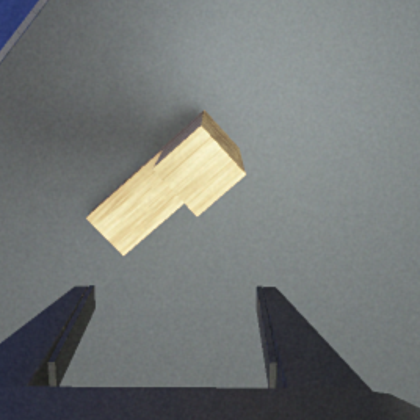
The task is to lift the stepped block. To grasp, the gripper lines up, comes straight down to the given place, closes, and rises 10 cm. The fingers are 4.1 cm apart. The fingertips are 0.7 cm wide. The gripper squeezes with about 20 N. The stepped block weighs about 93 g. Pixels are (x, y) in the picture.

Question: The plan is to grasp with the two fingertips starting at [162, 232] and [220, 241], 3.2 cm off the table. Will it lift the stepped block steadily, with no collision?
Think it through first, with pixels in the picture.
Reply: Way in: clear.
Between the pads: nothing. They close 2.7 cm to the side of it.
Answer: No.
